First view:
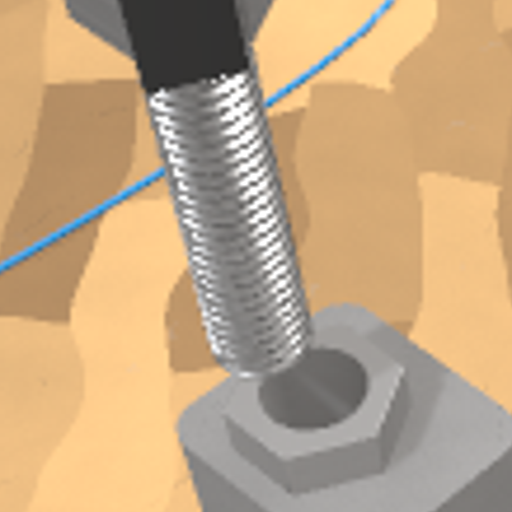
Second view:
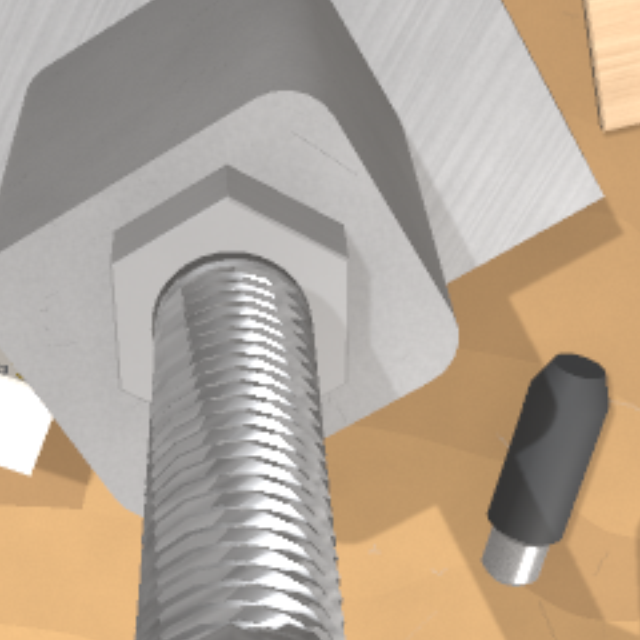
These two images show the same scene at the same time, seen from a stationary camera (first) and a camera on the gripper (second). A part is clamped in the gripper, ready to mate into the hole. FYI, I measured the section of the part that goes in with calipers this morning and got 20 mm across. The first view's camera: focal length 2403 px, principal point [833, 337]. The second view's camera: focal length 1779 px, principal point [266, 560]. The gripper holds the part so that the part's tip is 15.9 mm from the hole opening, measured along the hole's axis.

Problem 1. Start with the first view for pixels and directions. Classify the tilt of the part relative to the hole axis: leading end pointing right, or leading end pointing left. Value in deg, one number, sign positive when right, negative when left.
-1

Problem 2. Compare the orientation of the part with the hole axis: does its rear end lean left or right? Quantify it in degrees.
1° right

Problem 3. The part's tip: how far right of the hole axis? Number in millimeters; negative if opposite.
-7

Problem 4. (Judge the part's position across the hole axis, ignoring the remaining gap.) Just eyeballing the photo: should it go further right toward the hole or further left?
It should go further right.
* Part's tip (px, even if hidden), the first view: [263, 343]
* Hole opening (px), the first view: [313, 388]
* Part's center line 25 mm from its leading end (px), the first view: [242, 255]
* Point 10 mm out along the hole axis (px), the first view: [305, 355]
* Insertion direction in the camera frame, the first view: [-0.01, 0.66, 0.75]
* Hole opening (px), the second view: [231, 326]
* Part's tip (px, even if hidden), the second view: [234, 327]
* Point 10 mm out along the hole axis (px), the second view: [232, 359]
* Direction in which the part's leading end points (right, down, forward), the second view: [-0.02, -0.55, 0.83]
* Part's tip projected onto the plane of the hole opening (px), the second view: [233, 276]
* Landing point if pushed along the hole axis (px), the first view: [276, 396]

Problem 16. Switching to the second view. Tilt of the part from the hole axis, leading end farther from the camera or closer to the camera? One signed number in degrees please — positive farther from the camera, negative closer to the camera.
-1
